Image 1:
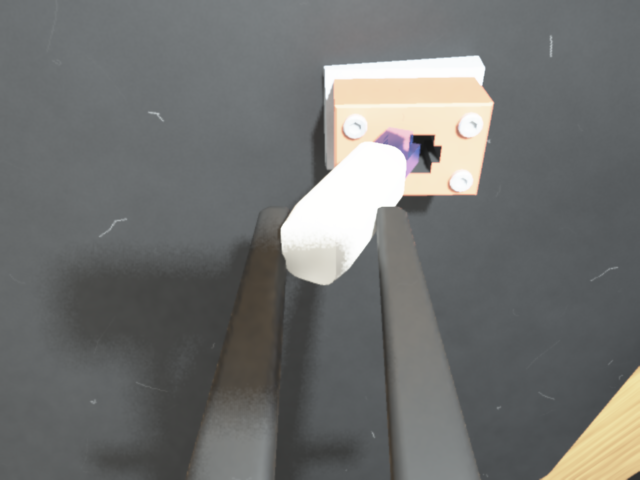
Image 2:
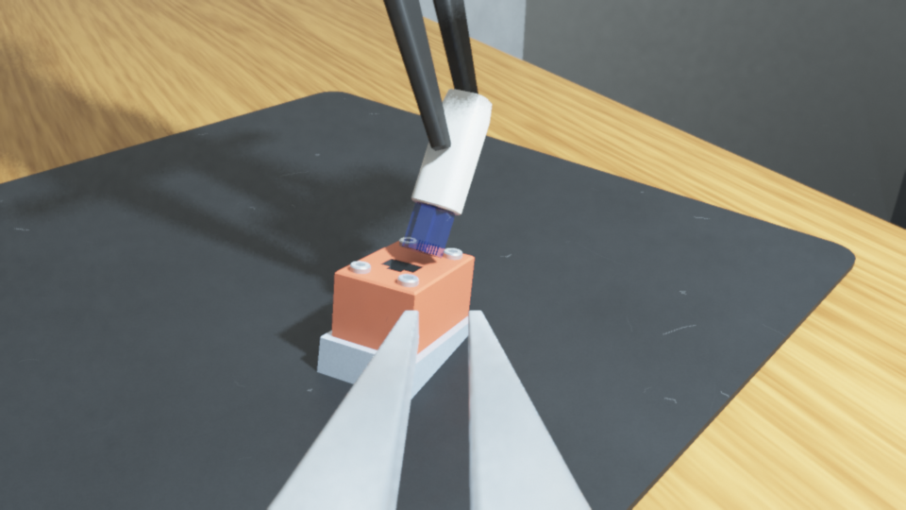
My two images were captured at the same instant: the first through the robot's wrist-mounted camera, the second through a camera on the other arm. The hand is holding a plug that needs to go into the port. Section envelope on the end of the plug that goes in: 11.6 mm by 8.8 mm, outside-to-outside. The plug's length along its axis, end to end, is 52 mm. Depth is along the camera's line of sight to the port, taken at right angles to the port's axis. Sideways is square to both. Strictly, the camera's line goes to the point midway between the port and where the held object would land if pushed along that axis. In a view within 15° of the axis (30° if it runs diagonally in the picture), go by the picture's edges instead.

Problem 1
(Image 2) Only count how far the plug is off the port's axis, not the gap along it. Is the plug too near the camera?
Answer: No

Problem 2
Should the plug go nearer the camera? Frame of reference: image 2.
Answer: Yes

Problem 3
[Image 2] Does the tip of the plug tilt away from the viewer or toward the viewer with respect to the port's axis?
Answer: Toward

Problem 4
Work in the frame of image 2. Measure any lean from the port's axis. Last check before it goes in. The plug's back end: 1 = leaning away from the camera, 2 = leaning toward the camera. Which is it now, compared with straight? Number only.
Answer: 1

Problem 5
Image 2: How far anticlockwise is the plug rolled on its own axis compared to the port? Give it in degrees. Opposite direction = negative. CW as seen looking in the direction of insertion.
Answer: 0

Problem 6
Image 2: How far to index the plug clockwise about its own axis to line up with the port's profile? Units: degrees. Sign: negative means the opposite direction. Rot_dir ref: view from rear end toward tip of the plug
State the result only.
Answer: 0

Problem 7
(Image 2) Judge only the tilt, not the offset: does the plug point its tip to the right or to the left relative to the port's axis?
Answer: Left

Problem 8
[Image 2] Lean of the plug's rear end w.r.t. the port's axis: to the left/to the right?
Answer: Right
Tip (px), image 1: [399, 149]
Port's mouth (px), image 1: [420, 154]
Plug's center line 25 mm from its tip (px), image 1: [363, 190]
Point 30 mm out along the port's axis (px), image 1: [439, 213]
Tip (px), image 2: [421, 252]
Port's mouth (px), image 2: [402, 265]
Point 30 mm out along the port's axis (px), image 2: [409, 173]
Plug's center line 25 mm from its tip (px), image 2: [444, 178]
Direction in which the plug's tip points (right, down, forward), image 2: [-0.29, 0.95, -0.06]
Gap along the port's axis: 3 mm
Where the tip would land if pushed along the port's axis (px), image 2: [420, 262]
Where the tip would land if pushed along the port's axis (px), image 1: [398, 143]
